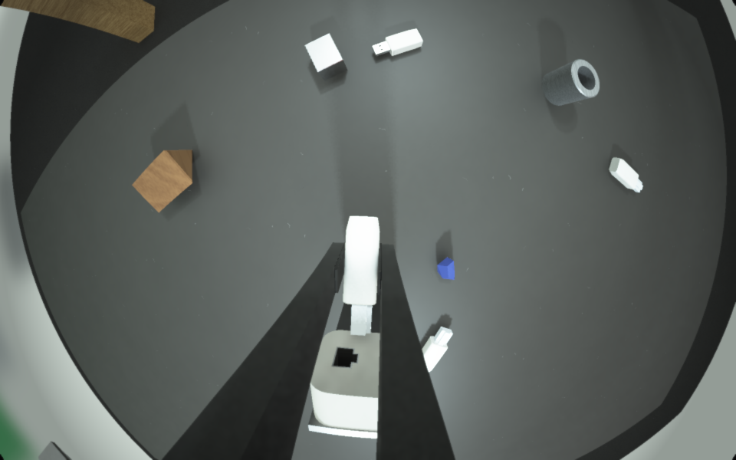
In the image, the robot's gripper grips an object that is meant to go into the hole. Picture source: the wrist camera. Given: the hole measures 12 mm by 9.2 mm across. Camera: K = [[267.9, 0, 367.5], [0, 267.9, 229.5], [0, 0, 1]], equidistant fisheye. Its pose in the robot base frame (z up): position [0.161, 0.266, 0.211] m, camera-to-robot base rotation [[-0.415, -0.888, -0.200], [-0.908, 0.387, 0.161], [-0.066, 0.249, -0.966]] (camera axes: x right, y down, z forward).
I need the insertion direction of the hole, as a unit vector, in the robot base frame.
[-0.89, 0.45, 0.00]
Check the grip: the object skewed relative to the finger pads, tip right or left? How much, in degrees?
1 degree left
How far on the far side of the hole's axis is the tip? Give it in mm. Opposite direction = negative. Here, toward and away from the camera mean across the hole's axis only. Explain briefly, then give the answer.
Tip at x=358, y=331, hole at x=343, y=357
Gap along the axis ≈ 1.8 mm
Pushed straight in, it lands at x=358, y=334
Its miss has a component of 23.2 px to the far side
Scale that way ≈ 1.39 px/mm
Offset = 23.2 / 1.39 = 16.7 mm
=> 16.7
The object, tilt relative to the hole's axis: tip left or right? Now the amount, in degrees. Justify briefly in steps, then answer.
Tip at x=358, y=331
50 mm back along its center line: x=364, y=223
If it were straight, that would be at x=362, y=227
The difference has a component of 2.4 px right
At about 2.36 px/mm, that's 2.4 / 2.36 = 1.0 mm
Its rear end leans asin(1.0 / 50) = 1° that way, so its tip points left
=> 1 degree left
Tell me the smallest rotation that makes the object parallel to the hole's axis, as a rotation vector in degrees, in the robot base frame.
[-8, -15, -1]
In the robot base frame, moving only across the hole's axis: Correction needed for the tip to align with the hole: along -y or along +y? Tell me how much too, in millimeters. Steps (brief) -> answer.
Move right ≈ -6.4 mm, along [-0.45, -0.89, -0.11]
Move to the far side ≈ -16.7 mm, along [0.05, 0.09, -0.99]
y: -6.4 × -0.89 + -16.7 × 0.09 = 4.2 mm
=> 4.2 mm +y
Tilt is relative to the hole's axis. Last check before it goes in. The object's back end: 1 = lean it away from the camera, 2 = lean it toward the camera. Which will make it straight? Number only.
2
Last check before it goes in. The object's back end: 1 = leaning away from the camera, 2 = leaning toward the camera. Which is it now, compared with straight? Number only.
1
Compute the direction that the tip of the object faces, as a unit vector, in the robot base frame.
[-0.86, 0.42, 0.30]
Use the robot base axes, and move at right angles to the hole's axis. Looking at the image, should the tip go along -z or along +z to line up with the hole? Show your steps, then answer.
Move right ≈ -6.4 mm, along [-0.45, -0.89, -0.11]
Move to the far side ≈ -16.7 mm, along [0.05, 0.09, -0.99]
z: -6.4 × -0.11 + -16.7 × -0.99 = 17.2 mm
=> +z
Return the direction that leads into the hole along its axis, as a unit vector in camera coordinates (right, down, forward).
[-0.04, 0.97, 0.25]
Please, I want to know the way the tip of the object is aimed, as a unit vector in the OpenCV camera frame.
[-0.05, 1.00, -0.05]
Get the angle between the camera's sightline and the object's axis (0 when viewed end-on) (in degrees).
71
